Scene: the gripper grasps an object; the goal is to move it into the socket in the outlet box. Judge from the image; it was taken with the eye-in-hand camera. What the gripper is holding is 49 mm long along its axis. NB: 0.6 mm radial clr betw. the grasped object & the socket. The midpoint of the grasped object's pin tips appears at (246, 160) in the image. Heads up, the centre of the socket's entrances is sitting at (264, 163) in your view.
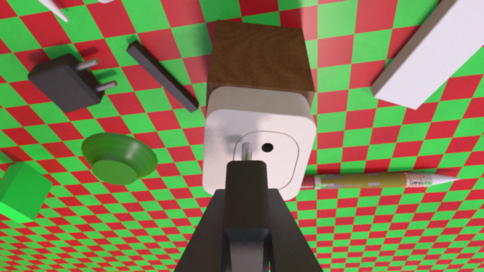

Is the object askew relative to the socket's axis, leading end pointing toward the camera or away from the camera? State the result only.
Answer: toward
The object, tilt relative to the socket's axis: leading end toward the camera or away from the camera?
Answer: toward
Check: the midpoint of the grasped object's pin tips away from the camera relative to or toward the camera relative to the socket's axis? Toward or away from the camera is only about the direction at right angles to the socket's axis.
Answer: toward
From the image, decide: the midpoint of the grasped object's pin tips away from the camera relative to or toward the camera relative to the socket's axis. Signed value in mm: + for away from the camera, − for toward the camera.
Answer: -5.9
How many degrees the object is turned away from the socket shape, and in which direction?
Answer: 7.0° counterclockwise
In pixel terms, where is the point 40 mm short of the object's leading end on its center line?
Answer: (247, 241)
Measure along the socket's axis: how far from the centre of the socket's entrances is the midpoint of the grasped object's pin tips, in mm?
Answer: 4.3 mm
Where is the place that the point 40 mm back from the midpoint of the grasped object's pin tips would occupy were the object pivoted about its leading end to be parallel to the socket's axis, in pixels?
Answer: (248, 235)
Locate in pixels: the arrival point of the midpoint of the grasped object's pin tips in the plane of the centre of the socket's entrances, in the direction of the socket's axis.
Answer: (246, 154)
